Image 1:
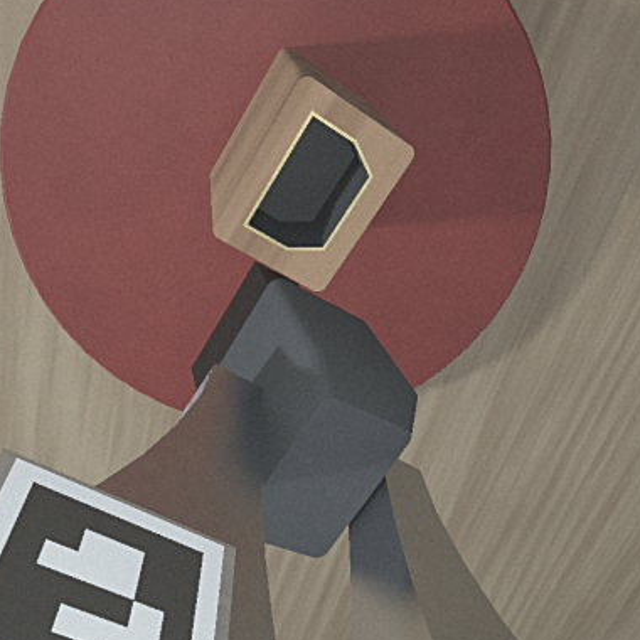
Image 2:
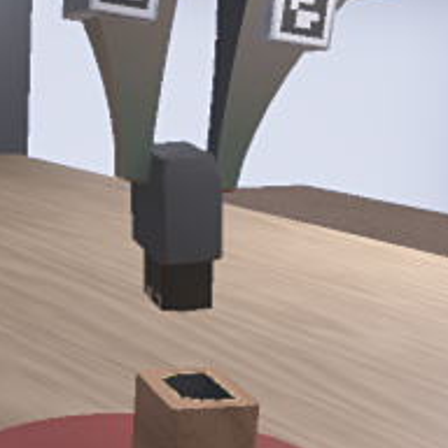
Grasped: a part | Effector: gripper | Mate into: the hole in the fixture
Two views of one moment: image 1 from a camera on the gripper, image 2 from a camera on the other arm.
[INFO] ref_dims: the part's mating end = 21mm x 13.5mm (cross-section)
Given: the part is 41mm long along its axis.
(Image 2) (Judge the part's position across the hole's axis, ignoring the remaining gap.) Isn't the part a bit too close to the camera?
No
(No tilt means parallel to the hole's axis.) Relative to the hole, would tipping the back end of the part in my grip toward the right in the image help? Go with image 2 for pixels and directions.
Yes
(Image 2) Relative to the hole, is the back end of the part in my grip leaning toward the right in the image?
No
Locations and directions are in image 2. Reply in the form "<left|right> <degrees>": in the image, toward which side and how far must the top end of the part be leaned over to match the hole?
right 4
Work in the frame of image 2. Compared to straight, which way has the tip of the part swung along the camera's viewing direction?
Away from the camera
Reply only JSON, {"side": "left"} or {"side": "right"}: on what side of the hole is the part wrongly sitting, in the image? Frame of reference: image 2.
{"side": "left"}
